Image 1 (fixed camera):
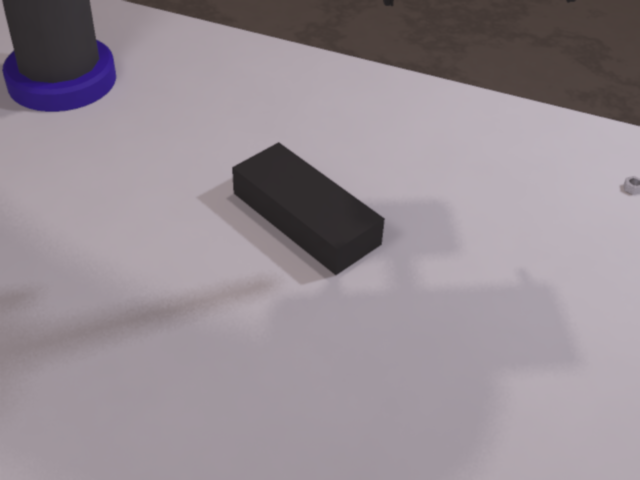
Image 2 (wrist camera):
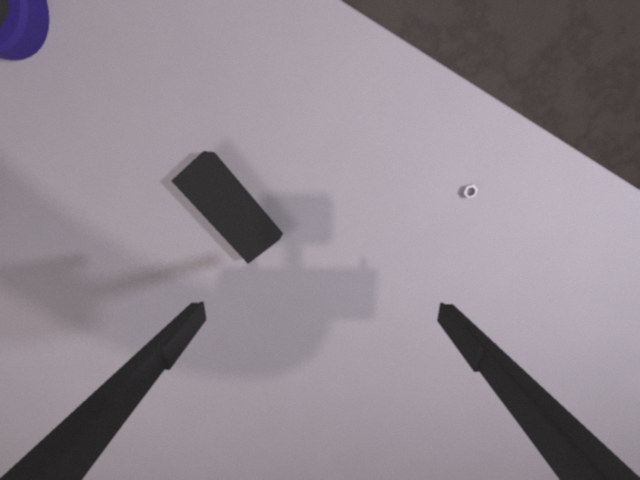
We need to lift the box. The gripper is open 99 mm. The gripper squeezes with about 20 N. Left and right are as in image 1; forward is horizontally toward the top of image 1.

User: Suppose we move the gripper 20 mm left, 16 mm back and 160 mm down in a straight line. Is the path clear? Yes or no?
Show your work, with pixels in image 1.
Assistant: Path of the gripper's tip: (479, 0) to (414, 225)
Height above the table: 177 mm to 17 mm
After 155 mm, a finger hits the box at (342, 223).
Answer: No
